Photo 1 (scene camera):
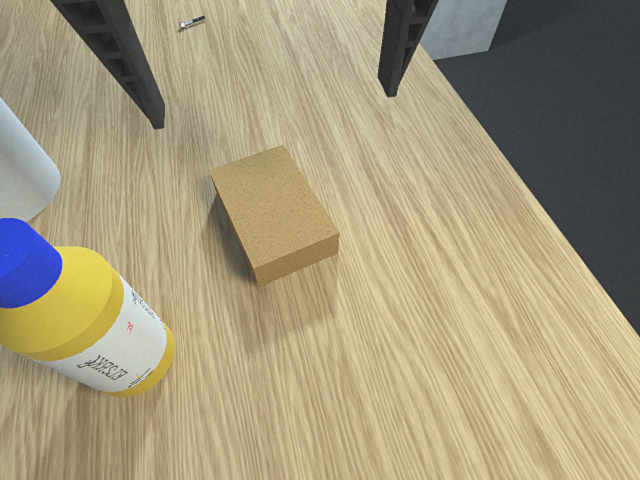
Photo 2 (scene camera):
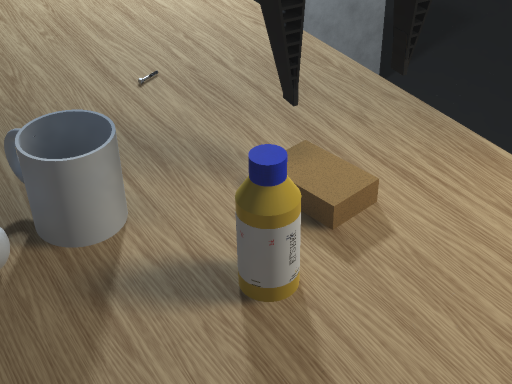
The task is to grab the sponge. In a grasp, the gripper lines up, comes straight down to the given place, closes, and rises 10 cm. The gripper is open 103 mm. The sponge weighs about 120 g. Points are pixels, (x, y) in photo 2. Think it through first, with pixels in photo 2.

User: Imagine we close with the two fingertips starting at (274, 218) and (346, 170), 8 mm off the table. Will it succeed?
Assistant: Way in: clear.
The fingers overlap it by 19 mm from their tips.
Width at the pads: 60 mm
Once gripped, the pads press on it head-on.
Weight: about 120 g
Center of mass: (318, 182), 2 mm horizontally from the middle of where it's gripped
The pads can hold that.
Answer: Yes
